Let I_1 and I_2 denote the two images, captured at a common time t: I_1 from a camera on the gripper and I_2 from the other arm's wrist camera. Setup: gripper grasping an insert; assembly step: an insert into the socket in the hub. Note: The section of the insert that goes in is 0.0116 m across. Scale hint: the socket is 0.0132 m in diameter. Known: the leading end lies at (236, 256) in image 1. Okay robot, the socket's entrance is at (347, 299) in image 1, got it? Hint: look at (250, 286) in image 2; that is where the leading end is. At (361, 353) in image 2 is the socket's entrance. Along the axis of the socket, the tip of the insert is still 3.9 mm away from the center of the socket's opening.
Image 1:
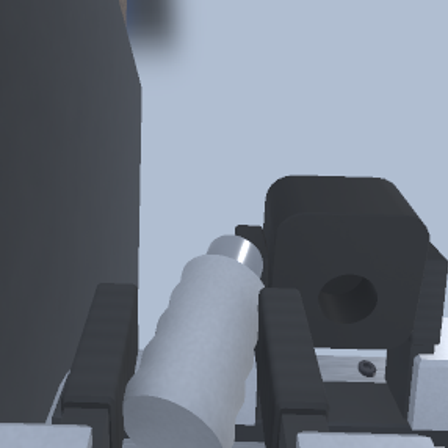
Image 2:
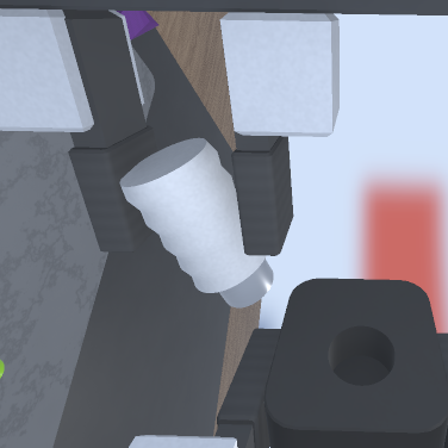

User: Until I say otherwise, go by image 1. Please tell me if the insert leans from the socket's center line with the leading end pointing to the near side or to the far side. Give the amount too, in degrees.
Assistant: 2 deg to the near side
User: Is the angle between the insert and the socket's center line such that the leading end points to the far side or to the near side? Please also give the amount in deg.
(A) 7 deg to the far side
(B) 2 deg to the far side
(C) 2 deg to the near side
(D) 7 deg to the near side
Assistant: C
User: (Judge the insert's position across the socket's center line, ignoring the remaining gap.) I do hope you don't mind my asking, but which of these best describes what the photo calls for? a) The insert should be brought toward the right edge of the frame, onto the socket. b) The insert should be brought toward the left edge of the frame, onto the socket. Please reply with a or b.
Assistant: a
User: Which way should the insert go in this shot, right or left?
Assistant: It should go right.
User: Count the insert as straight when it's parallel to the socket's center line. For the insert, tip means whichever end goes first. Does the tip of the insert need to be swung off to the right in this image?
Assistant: No.
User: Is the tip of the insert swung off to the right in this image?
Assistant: Yes.
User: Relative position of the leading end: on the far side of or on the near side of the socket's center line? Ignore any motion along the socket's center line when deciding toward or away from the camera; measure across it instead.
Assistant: near side
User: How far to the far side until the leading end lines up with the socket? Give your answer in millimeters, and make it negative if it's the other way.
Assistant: +19.9
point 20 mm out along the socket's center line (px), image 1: (379, 383)
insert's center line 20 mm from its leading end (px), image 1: (204, 342)
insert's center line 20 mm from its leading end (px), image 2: (206, 221)
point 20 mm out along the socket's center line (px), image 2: (363, 271)
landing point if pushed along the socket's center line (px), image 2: (252, 299)
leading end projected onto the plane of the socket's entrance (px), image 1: (235, 244)
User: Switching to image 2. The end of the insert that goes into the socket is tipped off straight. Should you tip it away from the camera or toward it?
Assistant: toward
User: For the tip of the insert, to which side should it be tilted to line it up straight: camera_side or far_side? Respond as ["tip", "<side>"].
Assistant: ["tip", "camera_side"]
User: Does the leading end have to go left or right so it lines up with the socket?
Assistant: right
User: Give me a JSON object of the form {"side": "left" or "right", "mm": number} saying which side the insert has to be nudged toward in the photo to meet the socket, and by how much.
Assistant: {"side": "right", "mm": 22.1}
